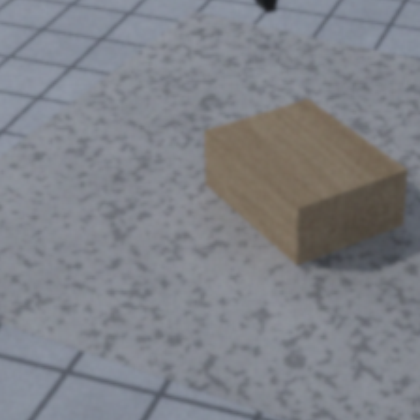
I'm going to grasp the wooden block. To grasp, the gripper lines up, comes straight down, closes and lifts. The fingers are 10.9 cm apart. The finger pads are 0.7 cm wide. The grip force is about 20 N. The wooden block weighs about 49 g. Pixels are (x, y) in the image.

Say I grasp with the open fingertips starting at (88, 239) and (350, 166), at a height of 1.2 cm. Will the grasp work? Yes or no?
No
